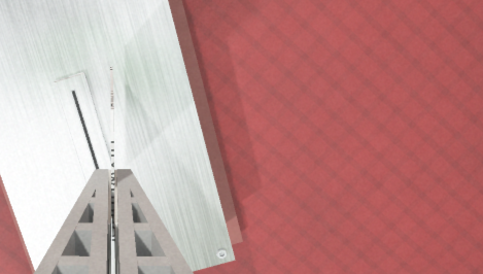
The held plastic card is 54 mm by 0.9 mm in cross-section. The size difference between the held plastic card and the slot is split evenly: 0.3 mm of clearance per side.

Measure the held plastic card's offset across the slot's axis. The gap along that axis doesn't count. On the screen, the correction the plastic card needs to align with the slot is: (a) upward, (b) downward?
(b) downward

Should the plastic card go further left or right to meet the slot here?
left

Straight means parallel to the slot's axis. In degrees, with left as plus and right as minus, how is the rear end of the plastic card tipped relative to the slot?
+2°

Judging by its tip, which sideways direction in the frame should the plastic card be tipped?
Left

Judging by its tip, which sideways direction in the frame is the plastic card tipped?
Right

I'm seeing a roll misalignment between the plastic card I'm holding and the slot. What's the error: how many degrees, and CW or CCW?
16° CW

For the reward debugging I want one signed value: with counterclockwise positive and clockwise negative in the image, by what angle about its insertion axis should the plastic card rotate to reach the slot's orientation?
16°

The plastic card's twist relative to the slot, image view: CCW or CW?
CW
